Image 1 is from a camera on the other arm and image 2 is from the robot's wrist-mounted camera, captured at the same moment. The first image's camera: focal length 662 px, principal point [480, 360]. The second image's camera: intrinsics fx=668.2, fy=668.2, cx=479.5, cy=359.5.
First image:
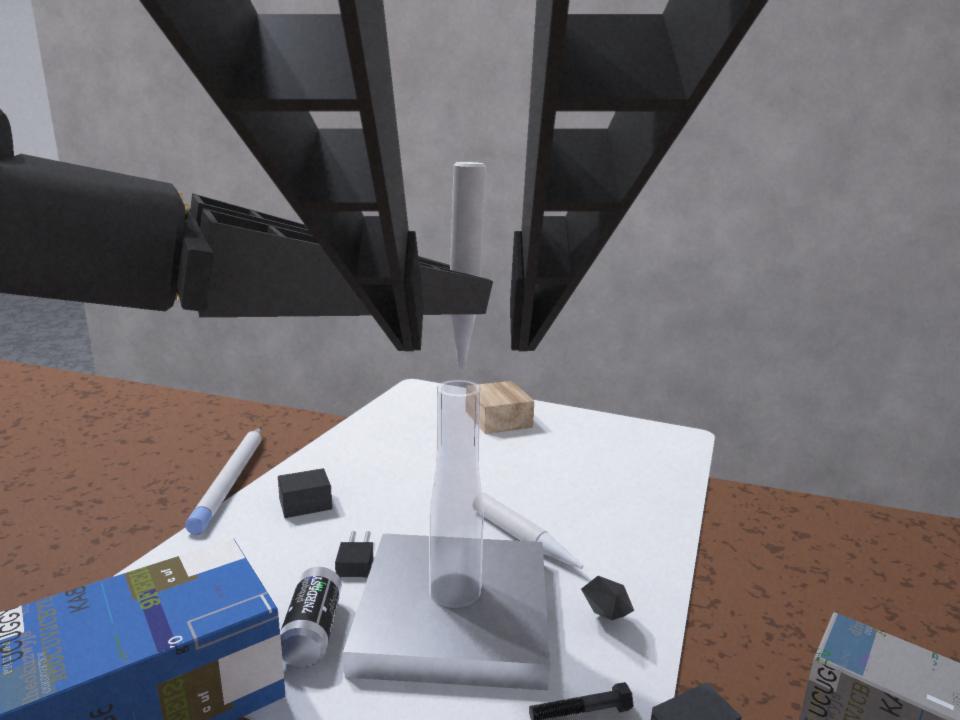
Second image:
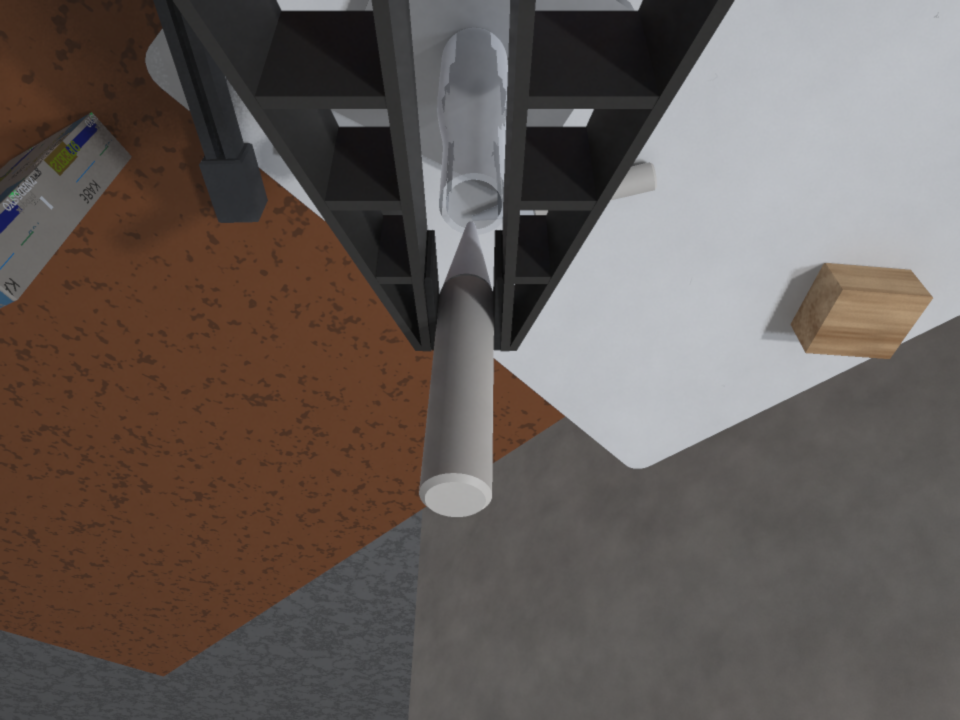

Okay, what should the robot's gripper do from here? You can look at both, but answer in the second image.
It's lined up and straight, so push it straight in.
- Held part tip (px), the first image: [461, 368]
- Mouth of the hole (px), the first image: [458, 387]
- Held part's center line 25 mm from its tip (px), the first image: [463, 310]
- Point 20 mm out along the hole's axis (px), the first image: [459, 342]
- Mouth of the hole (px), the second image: [473, 205]
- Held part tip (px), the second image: [470, 225]
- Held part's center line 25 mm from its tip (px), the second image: [467, 286]
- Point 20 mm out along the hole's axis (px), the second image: [473, 248]
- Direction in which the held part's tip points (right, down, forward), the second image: [0.02, -0.70, 0.72]
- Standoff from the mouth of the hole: 9 mm
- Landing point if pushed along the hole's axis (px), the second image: [471, 207]
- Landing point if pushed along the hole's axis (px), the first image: [460, 388]
